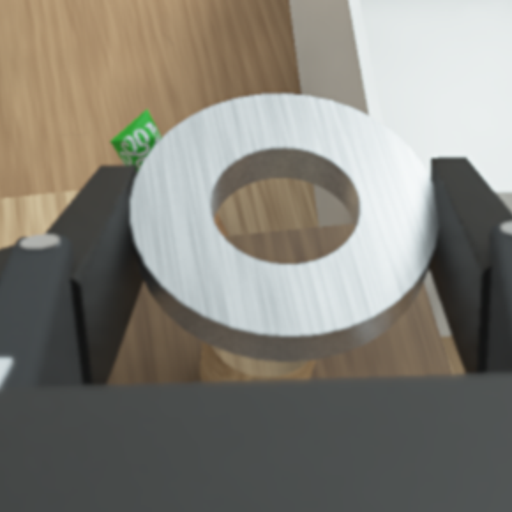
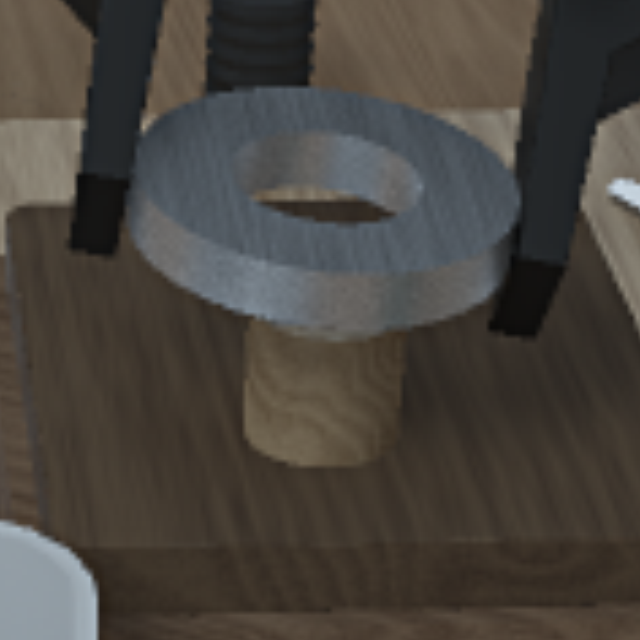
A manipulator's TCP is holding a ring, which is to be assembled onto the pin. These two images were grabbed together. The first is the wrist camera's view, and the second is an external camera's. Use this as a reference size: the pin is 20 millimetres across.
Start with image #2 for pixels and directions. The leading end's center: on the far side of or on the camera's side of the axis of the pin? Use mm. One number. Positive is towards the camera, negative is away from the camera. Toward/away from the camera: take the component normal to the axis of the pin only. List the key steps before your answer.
Image #2: leading end at (318, 233), pin at (328, 304)
Image #1: leading end at (284, 233), pin at (264, 322)
Let g be the gap along the axis, d the offset away from image #2's camera, and s the offset to the right in image #2
s ≈ -1.9 mm
In image #2 it looks 8.7 mm out along the axis: 0.9 g + 0.44 d = 8.7
In image #1 it looks 14.5 mm out along the axis: 0.48 g - 0.86 d - 0.16 s = 14.5
Solving: g = 13.9 mm, d = -8.7 mm
=> 8.7
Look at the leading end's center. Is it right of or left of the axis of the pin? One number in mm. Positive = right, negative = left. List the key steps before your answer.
Leading end at (318, 233), pin at (328, 304)
Gap along the axis ≈ 13.9 mm
Pushed straight on, it lands at (311, 334)
Its miss has a component of 14.9 px left
Scale that way ≈ 7.97 px/mm
Offset = 14.9 / 7.97 = 1.9 mm
=> -1.9
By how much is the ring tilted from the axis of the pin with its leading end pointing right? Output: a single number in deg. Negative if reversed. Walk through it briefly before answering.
Leading end at (318, 233)
10 mm back along its center line: (328, 160)
If it were straight, that would be at (323, 157)
The difference has a component of 5.7 px right
At about 8.28 px/mm, that's 5.7 / 8.28 = 0.7 mm
Its tail end leans asin(0.7 / 10) = 4° that way, so its leading end points left
=> -4
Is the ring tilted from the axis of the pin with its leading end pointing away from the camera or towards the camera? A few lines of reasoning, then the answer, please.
If it were straight, the ring would be seen about 65° from end-on
It's seen about 62° from end-on
Its tail end leans 65 - 62 = 3° towards the camera, so its leading end points away from the camera
=> Away
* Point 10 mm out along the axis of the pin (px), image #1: (270, 292)
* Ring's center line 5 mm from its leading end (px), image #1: (285, 214)
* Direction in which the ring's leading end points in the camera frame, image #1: [-0.07, 0.61, 0.79]
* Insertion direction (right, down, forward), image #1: [-0.14, 0.55, 0.82]
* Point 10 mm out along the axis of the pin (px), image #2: (333, 232)
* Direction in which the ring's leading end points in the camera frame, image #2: [-0.09, 0.80, 0.59]
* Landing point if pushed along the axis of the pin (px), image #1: (275, 277)
